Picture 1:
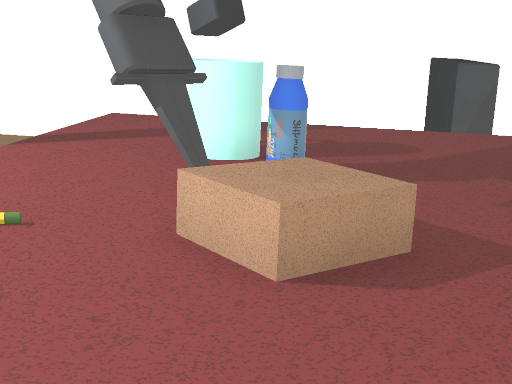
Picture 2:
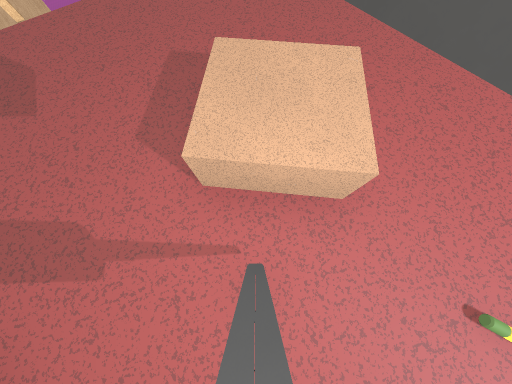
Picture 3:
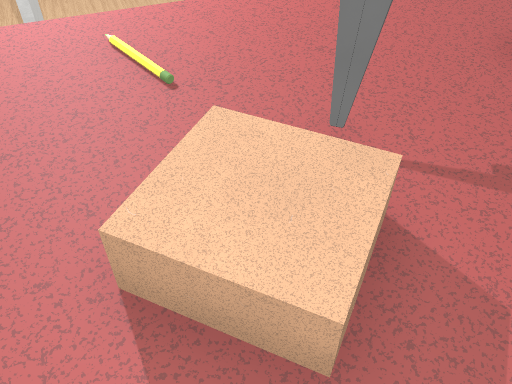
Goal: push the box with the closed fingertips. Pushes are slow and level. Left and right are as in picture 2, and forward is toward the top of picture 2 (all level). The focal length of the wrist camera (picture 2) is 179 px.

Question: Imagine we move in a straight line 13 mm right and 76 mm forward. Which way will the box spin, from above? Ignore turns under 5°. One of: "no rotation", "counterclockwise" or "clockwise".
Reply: no rotation

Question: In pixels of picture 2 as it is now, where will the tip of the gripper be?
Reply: (271, 166)

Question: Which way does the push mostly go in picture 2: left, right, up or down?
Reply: up

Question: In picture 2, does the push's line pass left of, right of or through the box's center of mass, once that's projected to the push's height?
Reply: Through it
